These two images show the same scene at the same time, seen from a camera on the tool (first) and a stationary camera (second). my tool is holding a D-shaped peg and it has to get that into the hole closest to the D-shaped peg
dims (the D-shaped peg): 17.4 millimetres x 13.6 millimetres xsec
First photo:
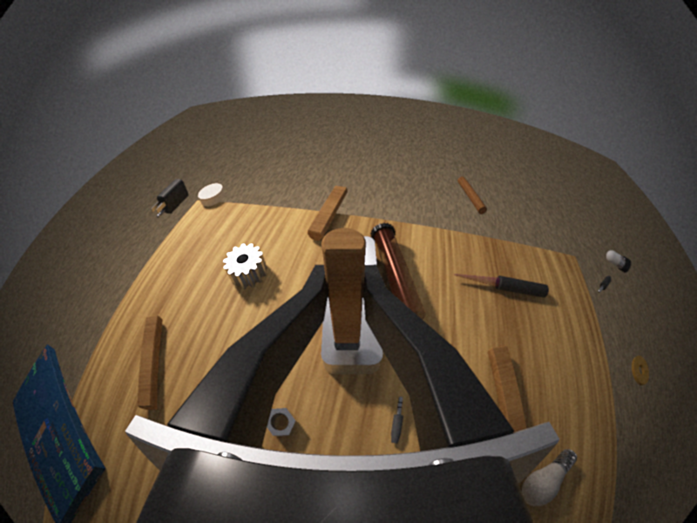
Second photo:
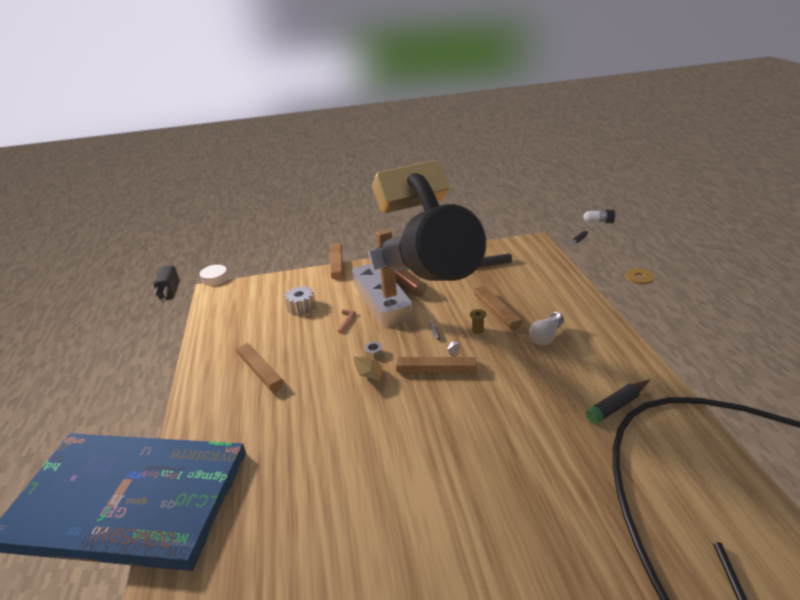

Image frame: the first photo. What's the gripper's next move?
It's lined up and straight, so slide it straight in.
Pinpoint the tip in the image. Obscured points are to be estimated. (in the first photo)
(347, 336)
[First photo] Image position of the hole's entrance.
(347, 343)
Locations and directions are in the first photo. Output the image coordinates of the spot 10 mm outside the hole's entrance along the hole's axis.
(347, 337)
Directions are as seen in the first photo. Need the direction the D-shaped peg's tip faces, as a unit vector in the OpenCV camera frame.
[0.01, 0.65, 0.76]
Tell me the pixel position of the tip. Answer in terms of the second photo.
(390, 295)
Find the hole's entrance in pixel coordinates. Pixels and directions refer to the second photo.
(390, 303)
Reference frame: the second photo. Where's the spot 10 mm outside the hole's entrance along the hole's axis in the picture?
(390, 296)
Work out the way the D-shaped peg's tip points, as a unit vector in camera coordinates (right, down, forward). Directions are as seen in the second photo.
[0.07, 0.83, 0.56]
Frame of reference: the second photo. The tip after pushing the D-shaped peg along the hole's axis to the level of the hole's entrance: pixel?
(390, 303)
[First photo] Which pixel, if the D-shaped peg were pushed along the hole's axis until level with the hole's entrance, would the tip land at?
(347, 343)
